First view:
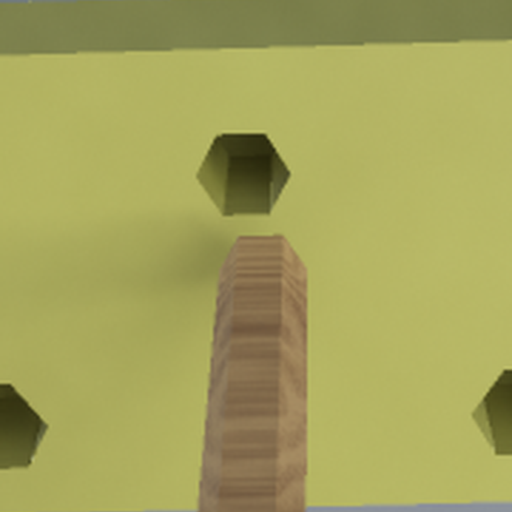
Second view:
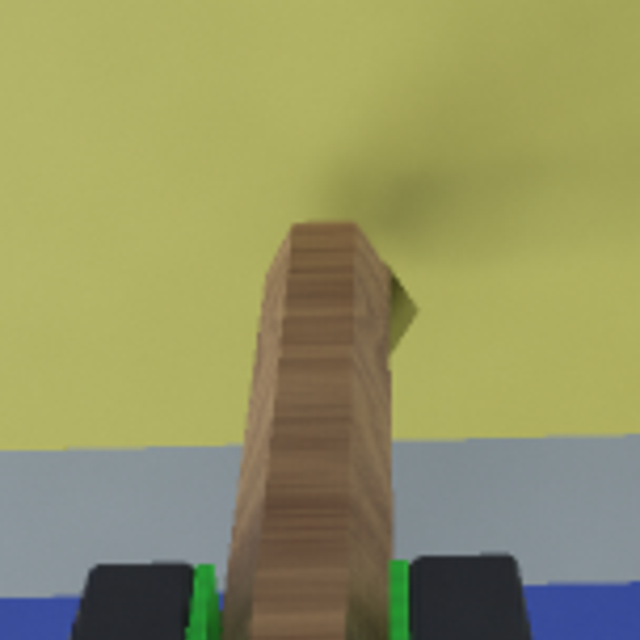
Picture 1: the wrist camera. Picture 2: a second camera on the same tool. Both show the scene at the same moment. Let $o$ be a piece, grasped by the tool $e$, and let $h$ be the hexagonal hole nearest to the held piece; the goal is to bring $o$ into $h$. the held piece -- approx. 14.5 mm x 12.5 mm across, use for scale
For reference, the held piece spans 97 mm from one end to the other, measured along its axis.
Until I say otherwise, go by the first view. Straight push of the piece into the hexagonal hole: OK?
Not yet. Tilt the piece's tail end 7.1 degrees towards the camera, pivoting on its tip. Shift the piece 4.3 mm left and 11.4 mm towards the camera. Then push it straight in.
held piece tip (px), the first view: (263, 269)
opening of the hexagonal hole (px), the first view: (243, 175)
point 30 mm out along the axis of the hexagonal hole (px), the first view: (236, 255)
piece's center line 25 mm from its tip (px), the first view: (258, 362)
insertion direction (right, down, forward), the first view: [-0.01, -0.64, 0.77]
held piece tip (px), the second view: (327, 272)
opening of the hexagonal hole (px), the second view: (357, 312)
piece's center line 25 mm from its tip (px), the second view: (321, 365)
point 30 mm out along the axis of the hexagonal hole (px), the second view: (353, 451)
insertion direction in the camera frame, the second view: [-0.01, -0.64, 0.77]
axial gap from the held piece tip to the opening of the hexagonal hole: 10.4 mm
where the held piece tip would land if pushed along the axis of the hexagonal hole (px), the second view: (329, 229)
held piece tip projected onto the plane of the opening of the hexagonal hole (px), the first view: (264, 242)
